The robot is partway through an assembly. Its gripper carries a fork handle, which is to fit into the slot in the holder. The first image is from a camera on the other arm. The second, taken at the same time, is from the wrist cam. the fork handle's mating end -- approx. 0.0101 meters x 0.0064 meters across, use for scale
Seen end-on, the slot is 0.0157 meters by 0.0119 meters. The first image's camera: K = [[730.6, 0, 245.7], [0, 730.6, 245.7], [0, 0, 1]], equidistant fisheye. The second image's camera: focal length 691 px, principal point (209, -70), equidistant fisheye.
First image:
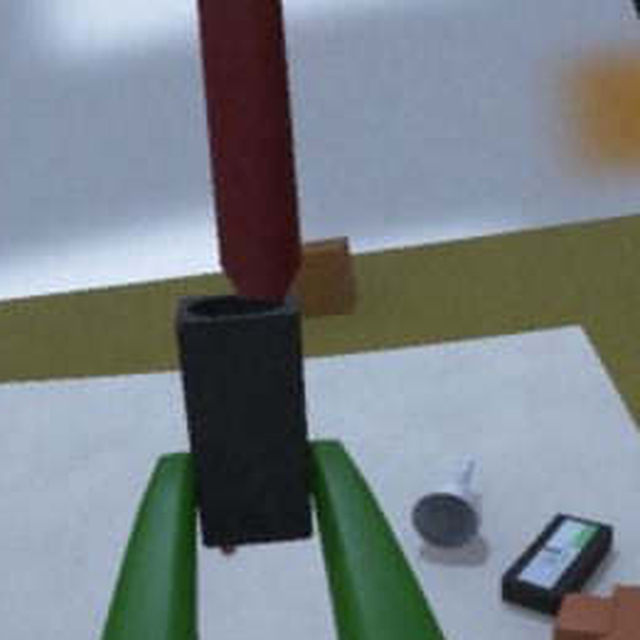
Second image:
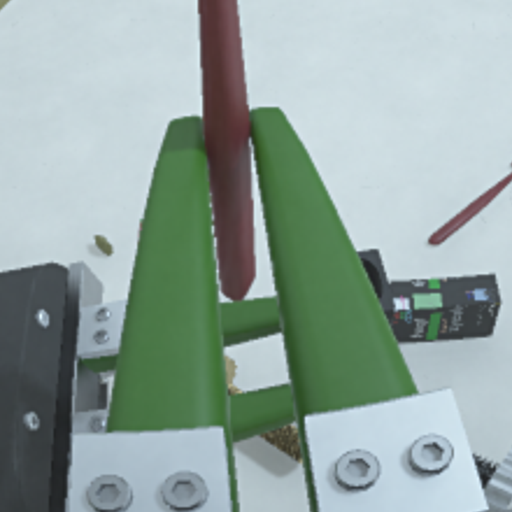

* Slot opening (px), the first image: (236, 305)
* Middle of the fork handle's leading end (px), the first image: (263, 295)
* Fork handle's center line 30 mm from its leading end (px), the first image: (242, 39)
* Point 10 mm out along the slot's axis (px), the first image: (230, 243)
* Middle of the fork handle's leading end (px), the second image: (239, 291)
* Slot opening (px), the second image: (356, 282)
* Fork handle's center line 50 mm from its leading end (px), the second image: (227, 133)
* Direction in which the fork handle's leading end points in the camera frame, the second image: [0.07, 0.89, 0.44]
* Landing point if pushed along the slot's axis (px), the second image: (241, 310)
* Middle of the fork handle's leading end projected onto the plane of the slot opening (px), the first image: (268, 362)

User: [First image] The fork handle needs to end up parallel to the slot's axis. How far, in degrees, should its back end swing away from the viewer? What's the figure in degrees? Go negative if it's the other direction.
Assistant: -1

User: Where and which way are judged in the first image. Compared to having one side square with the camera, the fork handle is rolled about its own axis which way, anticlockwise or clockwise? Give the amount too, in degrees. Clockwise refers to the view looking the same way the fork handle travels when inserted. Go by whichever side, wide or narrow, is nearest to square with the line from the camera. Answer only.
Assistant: Clockwise, 26°

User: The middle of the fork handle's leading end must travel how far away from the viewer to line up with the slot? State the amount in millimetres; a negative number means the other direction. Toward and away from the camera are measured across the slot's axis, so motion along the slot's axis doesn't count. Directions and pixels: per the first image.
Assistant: 27.7

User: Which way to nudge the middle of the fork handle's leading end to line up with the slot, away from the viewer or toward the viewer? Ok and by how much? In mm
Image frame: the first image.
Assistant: Away, 27.7 mm

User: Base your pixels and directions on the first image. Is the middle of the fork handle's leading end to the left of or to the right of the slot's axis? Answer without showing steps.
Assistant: Right

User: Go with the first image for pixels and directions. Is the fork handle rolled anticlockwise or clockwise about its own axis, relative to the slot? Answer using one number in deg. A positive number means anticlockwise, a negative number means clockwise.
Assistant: -28

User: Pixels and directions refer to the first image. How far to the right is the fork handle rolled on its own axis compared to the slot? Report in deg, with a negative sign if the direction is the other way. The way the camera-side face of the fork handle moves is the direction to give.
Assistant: -28

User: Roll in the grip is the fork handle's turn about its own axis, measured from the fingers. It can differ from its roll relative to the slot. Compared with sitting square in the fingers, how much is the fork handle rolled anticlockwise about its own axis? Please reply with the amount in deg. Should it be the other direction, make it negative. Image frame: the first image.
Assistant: -28
